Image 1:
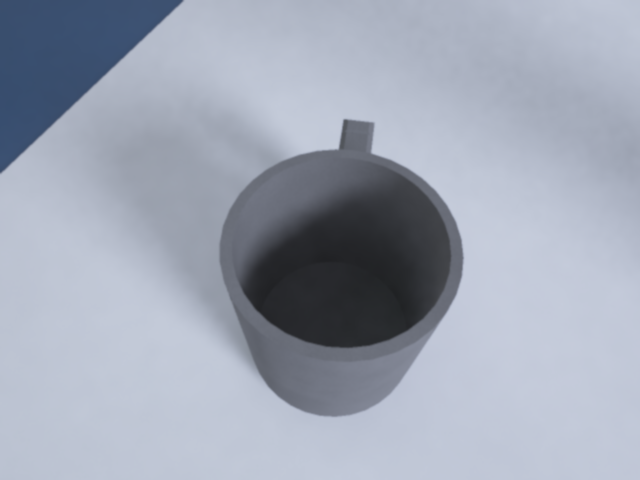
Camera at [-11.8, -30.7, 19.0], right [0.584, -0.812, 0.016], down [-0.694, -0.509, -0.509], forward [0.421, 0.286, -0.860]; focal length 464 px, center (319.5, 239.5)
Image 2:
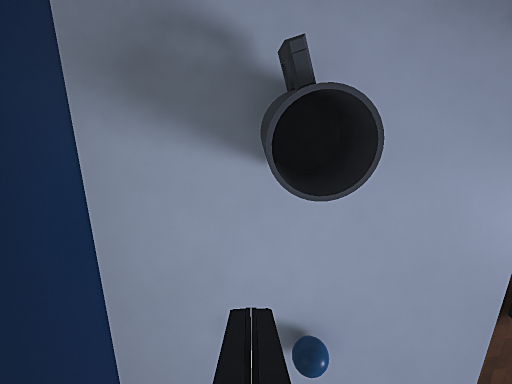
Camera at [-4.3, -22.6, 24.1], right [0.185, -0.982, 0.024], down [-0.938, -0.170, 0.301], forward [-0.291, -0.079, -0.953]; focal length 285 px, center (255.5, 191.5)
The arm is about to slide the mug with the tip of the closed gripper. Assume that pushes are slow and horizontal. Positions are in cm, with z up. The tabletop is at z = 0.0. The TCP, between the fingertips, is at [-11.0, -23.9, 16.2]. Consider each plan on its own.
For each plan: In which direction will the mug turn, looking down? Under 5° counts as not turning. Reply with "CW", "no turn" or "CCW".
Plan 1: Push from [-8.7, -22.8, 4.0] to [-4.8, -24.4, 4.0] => CW
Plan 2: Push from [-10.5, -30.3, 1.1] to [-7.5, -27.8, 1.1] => CW
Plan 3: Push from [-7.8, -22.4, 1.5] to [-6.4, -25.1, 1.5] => no turn
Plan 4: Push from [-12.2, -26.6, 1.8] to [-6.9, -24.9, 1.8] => CW
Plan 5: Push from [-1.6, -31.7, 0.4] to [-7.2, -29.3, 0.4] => CW
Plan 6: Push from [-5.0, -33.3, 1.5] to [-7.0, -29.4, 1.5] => CW
